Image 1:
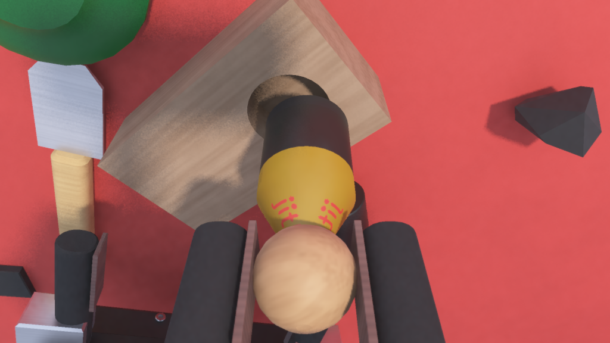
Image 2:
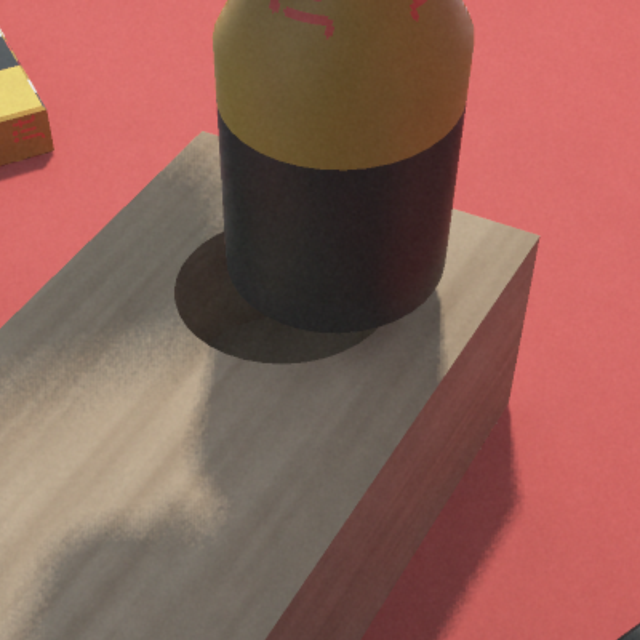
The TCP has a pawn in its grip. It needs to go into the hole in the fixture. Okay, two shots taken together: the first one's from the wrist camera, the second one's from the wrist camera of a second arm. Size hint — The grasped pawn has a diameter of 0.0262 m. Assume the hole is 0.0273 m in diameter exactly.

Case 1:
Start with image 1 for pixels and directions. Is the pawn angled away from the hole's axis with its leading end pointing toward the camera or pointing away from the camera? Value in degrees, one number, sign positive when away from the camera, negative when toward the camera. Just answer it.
-3.3
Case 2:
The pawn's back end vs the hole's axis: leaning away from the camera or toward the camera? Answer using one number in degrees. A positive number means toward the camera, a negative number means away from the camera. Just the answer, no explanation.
-3.3
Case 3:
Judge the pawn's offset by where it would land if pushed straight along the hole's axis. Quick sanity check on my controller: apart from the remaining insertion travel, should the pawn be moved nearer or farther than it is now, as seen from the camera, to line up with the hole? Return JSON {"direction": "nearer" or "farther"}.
{"direction": "nearer"}
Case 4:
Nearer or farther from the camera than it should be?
farther
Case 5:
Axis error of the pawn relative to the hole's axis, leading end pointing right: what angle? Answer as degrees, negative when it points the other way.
1.0
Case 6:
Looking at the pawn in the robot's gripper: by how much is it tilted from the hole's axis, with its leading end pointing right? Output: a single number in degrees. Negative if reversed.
1.0
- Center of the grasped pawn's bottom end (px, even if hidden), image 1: [307, 128]
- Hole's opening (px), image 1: [289, 113]
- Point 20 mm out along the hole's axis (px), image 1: [288, 151]
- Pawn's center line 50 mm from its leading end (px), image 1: [305, 264]
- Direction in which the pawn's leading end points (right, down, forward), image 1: [0.01, -0.70, 0.71]
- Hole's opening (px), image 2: [283, 286]
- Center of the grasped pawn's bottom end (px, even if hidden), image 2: [334, 256]
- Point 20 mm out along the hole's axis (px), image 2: [281, 149]
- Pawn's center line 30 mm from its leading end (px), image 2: [342, 35]
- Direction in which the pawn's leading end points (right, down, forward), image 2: [0.06, 0.60, 0.80]
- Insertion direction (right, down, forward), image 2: [0.06, 0.64, 0.76]
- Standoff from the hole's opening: 5 mm
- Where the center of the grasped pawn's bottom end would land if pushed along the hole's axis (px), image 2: [334, 288]
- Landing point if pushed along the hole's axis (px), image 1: [306, 119]
